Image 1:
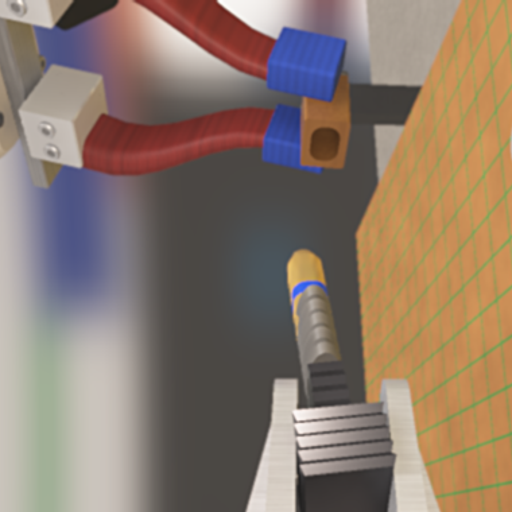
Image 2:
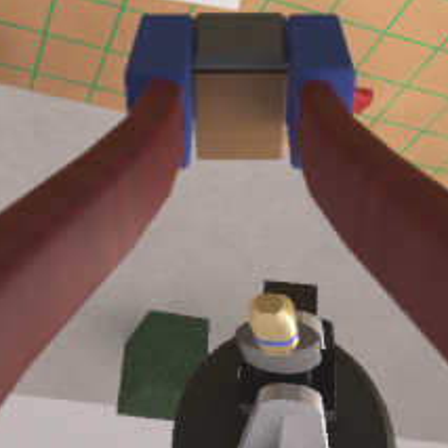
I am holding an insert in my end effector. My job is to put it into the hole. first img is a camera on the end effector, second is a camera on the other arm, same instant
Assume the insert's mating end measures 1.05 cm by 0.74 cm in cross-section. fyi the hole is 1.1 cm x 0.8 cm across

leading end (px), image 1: (302, 260)
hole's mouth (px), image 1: (324, 144)
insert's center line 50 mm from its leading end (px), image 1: (334, 438)
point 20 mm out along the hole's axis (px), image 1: (325, 194)
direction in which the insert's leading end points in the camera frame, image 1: [-0.12, -0.76, 0.64]
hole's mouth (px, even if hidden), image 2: (240, 133)
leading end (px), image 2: (268, 303)
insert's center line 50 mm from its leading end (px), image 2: (285, 372)
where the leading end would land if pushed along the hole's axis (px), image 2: (276, 160)
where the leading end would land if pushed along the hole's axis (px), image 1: (303, 122)
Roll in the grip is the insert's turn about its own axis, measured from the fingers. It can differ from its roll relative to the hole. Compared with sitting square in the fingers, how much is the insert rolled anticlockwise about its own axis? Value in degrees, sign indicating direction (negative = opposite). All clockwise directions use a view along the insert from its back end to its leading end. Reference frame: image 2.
0
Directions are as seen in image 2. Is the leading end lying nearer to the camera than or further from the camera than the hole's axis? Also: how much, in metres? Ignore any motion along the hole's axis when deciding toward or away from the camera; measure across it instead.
nearer, 0.006 m
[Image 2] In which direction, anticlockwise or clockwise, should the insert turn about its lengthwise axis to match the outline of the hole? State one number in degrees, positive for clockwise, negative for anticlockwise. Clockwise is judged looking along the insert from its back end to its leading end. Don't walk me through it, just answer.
6
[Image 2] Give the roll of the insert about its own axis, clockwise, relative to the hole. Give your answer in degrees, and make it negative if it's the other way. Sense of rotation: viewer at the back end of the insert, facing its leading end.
-6
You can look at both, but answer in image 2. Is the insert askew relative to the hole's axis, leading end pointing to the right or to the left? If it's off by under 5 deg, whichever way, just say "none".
left
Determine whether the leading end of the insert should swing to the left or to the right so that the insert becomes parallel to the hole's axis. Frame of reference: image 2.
right
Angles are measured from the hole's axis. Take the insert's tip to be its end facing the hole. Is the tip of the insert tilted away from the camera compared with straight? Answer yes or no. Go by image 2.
no
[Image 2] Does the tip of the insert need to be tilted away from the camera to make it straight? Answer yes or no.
yes
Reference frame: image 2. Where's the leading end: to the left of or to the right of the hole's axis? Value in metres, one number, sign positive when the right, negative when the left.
0.007
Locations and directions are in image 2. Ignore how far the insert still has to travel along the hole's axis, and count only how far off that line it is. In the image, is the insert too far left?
No
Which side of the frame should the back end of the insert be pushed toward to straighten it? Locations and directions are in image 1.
Left
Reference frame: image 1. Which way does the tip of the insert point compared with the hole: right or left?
Left
